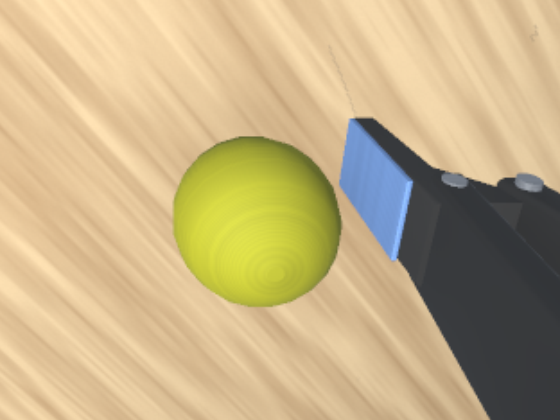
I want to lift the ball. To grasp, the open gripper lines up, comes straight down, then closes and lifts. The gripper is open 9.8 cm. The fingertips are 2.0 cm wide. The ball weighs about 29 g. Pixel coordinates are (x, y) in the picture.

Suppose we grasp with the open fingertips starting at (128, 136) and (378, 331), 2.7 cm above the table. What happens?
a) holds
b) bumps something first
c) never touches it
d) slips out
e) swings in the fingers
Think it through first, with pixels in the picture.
Way in: clear.
The fingers overlap it by 1.9 cm from their tips.
Width at the pads: 4.4 cm
Once gripped, the pads press on it about 10° from head-on.
Weight: about 29 g
Center of mass: (254, 218), 0.2 cm horizontally from the middle of where it's gripped
The pads can hold that.
Answer: a
